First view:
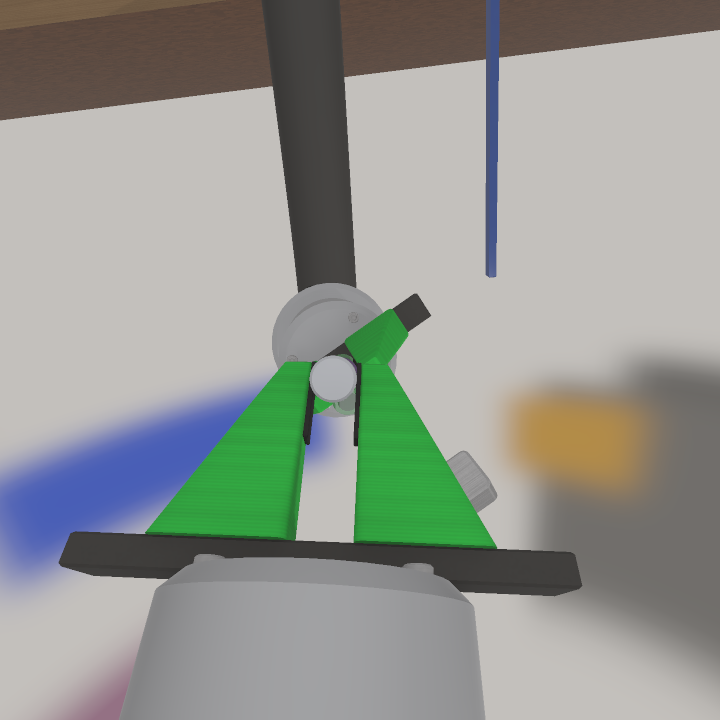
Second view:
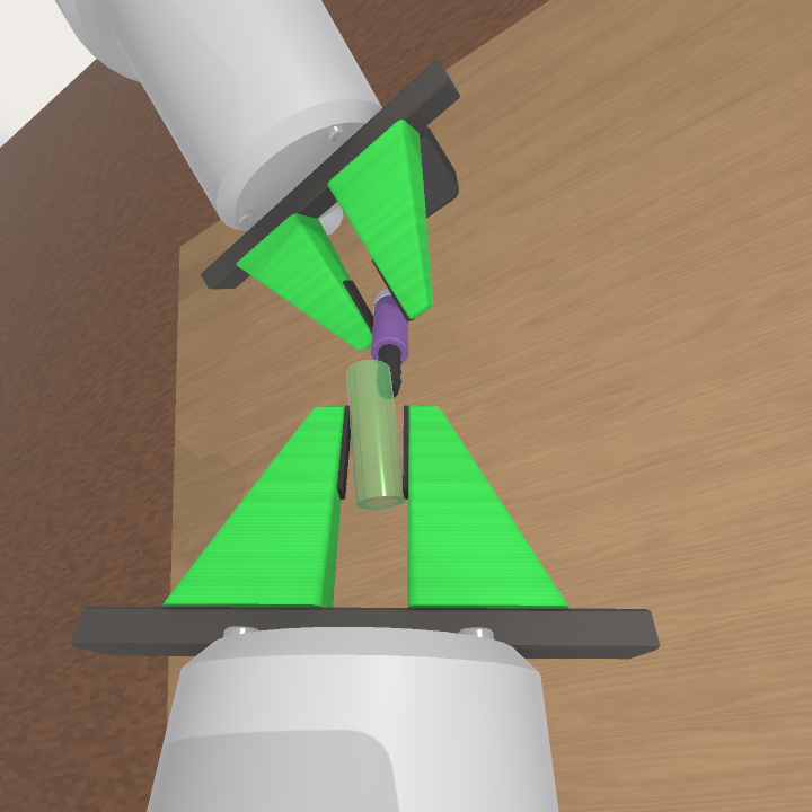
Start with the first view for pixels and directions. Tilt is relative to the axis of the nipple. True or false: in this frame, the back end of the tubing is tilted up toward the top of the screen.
True

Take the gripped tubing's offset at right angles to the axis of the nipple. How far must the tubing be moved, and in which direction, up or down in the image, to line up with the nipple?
9.4 mm up

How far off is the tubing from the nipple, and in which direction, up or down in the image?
9.4 mm down

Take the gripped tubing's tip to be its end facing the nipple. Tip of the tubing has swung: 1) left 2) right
2

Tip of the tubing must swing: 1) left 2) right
1

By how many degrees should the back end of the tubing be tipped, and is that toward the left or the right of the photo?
7°, toward the right.

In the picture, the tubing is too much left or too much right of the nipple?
Too much right
